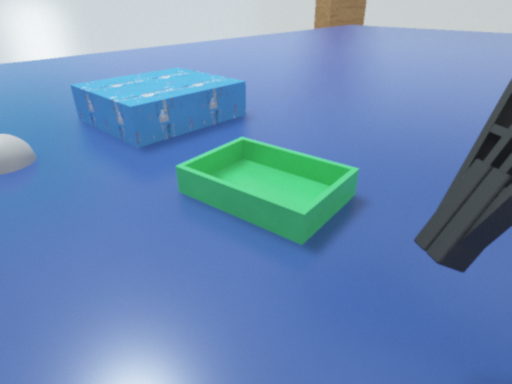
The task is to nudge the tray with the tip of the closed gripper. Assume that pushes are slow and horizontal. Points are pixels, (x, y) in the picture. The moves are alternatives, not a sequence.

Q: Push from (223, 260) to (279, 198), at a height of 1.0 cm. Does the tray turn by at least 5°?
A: Yes.

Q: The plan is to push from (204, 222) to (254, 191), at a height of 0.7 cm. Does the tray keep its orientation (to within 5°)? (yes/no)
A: yes

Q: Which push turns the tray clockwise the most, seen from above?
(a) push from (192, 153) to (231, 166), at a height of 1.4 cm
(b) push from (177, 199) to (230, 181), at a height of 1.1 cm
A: (b)

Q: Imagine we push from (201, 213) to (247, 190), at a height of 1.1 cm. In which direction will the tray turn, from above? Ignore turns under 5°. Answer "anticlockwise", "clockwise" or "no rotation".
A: no rotation

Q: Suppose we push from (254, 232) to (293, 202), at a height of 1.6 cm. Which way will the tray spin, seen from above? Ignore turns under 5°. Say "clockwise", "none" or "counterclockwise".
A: counterclockwise

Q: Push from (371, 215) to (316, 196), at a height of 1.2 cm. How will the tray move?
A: It slides along with almost no turn.

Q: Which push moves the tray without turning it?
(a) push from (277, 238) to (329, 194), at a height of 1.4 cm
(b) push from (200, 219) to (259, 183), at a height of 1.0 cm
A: (b)

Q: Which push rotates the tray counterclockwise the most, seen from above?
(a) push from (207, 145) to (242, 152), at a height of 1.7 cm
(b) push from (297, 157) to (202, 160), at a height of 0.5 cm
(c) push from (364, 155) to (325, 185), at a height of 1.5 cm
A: (b)
